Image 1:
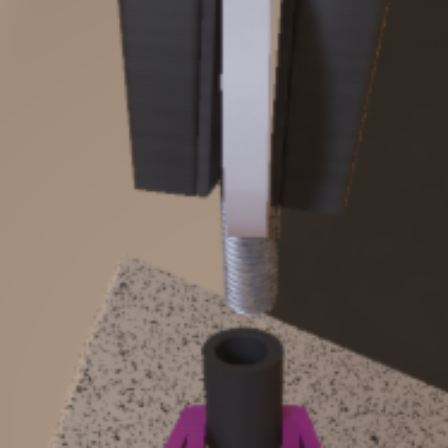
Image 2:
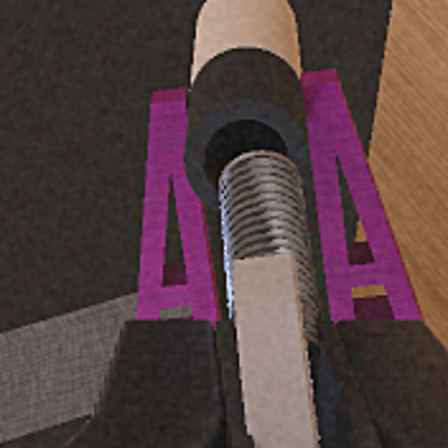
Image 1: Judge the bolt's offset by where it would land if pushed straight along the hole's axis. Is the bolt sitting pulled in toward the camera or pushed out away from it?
Pushed out away from the camera, 0.9 mm.

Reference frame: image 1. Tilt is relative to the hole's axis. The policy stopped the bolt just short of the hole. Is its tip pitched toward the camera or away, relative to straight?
Its tip is pitched away from the camera.

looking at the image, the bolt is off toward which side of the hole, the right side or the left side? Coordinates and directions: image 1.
the right side

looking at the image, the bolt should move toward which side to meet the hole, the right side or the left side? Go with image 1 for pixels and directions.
the left side
